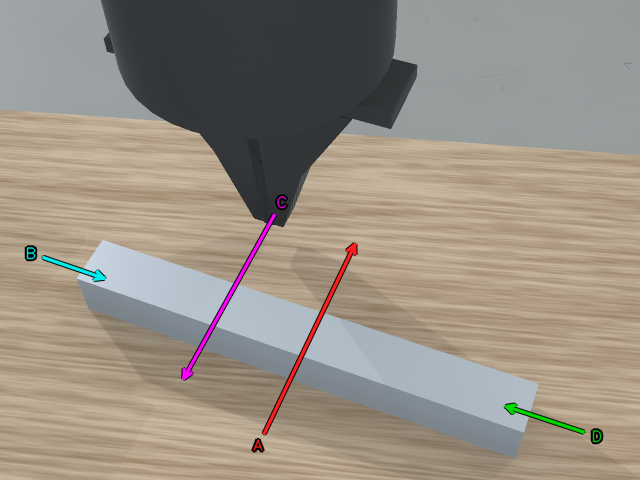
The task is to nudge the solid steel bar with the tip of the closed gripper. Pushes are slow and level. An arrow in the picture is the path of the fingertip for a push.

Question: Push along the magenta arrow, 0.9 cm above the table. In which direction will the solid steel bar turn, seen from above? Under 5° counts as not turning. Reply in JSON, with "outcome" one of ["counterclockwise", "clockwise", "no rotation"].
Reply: {"outcome": "counterclockwise"}
